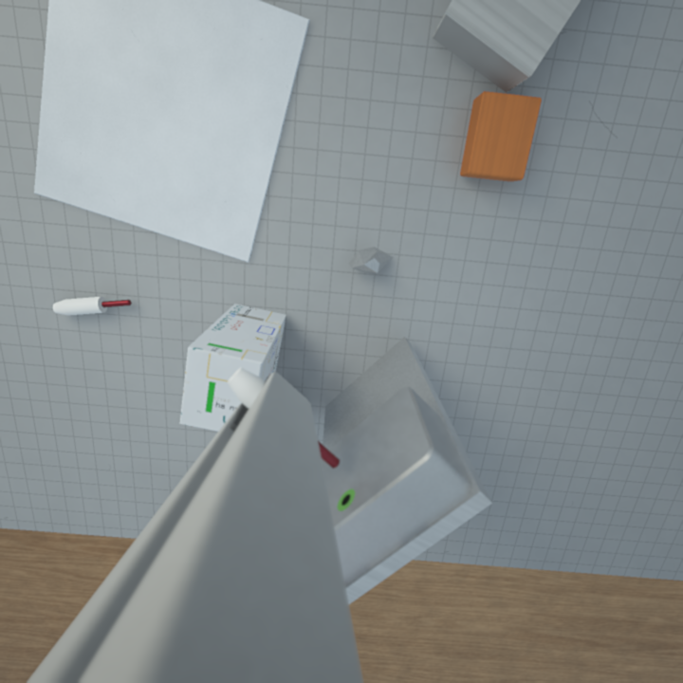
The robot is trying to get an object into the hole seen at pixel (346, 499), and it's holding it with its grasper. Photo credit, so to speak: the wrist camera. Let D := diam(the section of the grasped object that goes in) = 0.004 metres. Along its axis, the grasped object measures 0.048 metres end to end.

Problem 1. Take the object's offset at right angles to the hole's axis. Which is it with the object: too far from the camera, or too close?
Too far from the camera, 7.7 mm.

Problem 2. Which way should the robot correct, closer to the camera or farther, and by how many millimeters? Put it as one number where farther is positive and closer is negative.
-7.7 mm

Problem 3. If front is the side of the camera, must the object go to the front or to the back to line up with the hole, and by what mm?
To the front, 7.7 mm.

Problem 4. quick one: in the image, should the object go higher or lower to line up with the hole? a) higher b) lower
b
